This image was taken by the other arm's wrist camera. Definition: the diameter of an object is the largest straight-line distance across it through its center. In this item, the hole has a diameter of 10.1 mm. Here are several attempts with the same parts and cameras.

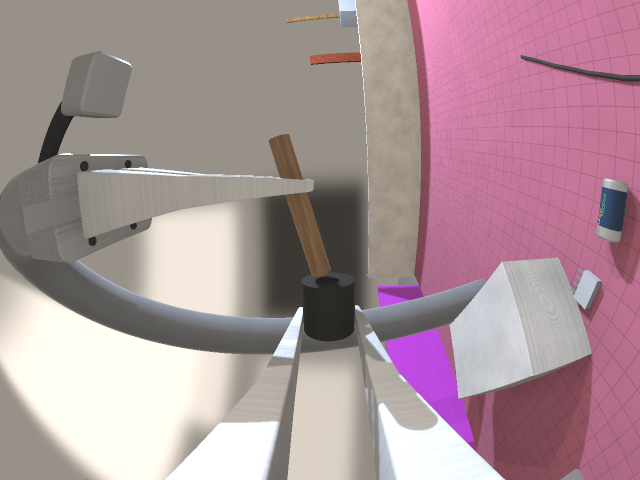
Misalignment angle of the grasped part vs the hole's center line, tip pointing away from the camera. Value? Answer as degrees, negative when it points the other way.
7
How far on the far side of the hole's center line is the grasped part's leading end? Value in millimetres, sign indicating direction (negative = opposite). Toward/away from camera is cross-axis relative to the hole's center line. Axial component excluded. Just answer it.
-0.5
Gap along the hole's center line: 3.7 mm

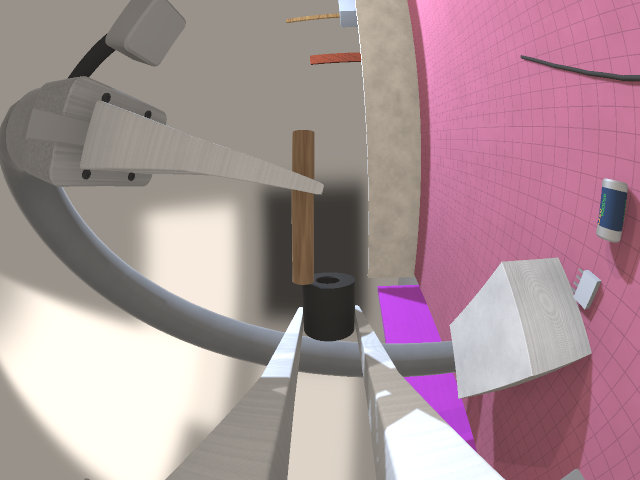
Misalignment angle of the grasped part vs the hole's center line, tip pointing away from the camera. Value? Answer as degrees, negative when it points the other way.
1
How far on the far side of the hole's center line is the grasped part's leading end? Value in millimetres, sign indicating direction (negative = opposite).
-7.8
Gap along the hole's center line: 2.2 mm

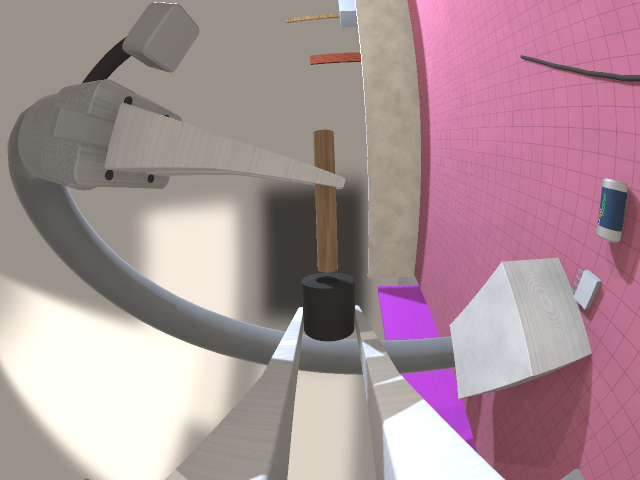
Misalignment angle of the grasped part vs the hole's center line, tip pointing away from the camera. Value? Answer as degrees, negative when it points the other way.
0
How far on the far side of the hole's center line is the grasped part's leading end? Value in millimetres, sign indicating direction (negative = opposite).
0.0
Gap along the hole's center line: 4.5 mm

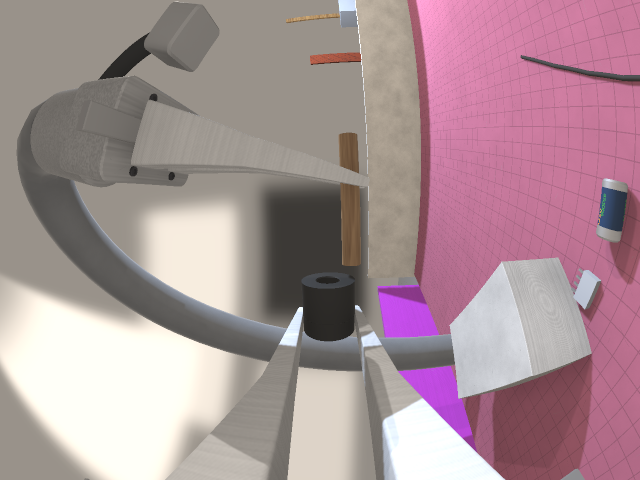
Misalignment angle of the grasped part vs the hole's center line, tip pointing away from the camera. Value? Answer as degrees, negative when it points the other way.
0
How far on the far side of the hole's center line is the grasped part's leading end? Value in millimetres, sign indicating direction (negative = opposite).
7.4
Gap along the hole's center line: 5.0 mm

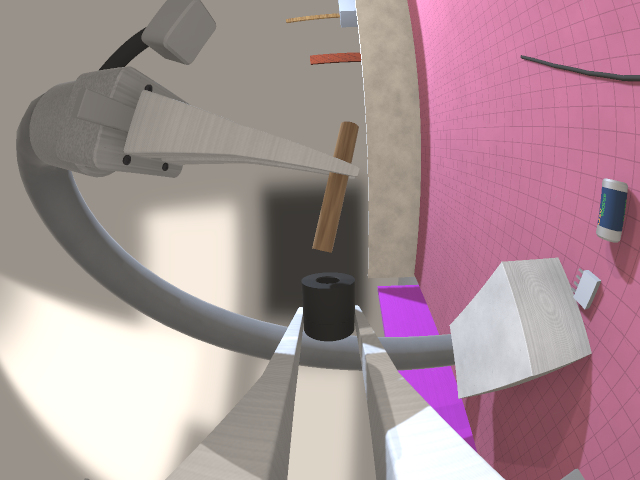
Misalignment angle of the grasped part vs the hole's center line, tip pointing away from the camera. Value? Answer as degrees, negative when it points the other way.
-10
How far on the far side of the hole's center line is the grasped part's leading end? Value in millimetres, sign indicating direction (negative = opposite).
0.3
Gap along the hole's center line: 12.9 mm

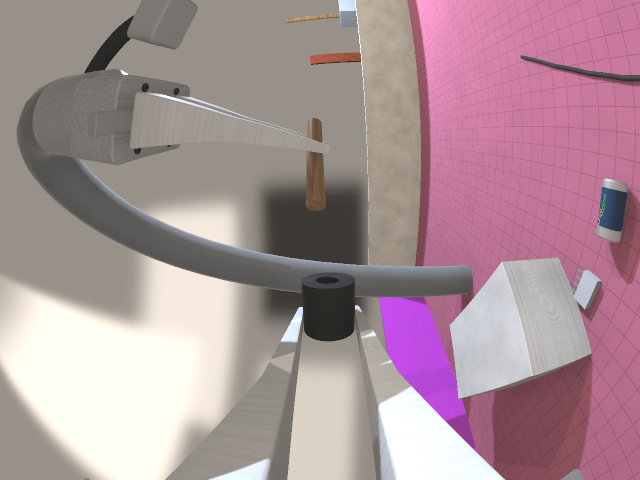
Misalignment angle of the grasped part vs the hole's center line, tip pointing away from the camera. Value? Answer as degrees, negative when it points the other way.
-34
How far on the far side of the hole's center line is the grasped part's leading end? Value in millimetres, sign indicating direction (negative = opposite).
6.9
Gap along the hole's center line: 31.5 mm

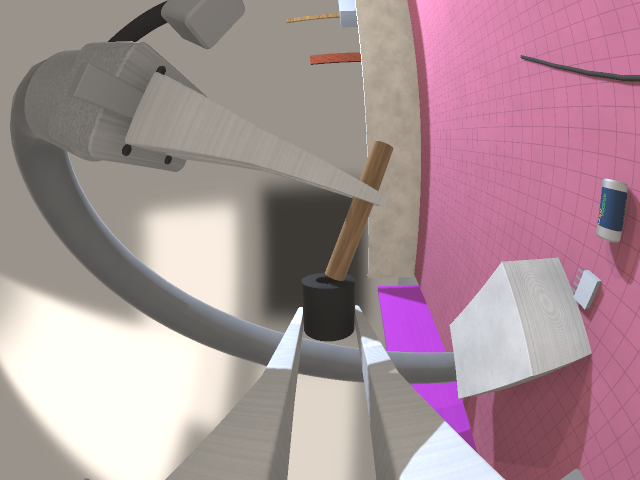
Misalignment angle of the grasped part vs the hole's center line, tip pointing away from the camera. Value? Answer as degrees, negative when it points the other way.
1
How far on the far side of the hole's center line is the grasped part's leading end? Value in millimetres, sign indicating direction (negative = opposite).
-2.4
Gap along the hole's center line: 2.2 mm
